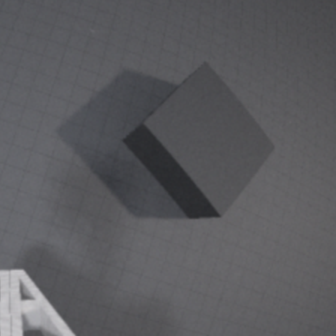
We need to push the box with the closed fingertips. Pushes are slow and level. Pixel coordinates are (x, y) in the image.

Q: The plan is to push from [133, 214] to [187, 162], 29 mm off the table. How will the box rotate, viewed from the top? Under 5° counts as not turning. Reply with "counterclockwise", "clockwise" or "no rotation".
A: no rotation
